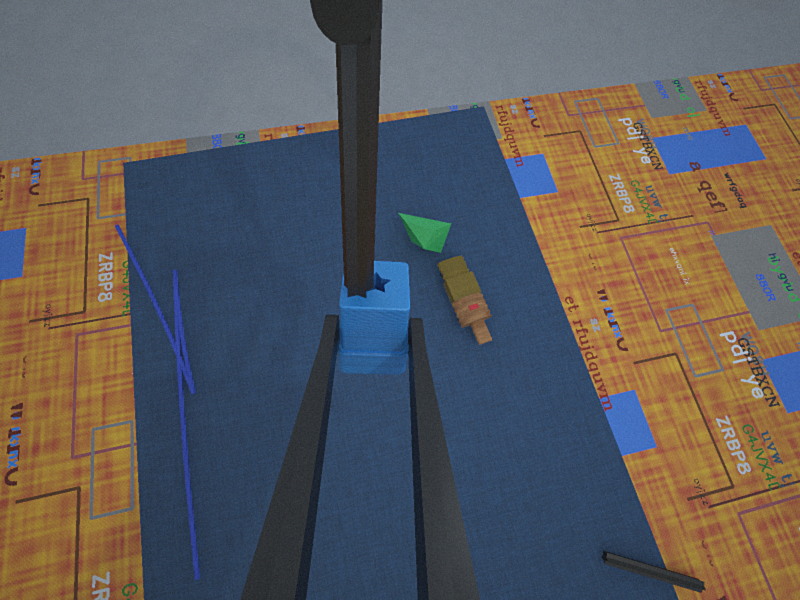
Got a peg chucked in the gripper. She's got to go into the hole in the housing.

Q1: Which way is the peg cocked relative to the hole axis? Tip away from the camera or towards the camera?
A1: towards
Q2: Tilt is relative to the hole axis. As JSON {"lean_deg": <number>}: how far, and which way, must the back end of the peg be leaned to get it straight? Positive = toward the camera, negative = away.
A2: {"lean_deg": 4}
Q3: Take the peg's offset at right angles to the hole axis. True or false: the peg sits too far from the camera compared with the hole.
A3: False
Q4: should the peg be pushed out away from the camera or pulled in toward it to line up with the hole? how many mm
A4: pushed out away from the camera, 4 mm
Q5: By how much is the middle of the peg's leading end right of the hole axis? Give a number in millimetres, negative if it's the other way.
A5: -5
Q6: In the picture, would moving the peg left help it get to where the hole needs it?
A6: No
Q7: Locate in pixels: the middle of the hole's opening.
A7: (375, 282)
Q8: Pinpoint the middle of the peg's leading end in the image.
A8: (358, 289)
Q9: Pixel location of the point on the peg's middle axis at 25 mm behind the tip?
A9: (358, 217)
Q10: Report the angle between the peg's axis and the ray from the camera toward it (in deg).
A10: 49
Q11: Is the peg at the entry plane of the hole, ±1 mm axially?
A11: yes
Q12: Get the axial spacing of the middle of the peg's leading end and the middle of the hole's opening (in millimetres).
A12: 1
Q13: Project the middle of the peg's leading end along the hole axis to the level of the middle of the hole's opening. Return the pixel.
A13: (358, 290)
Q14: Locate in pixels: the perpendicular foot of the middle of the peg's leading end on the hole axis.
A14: (375, 281)
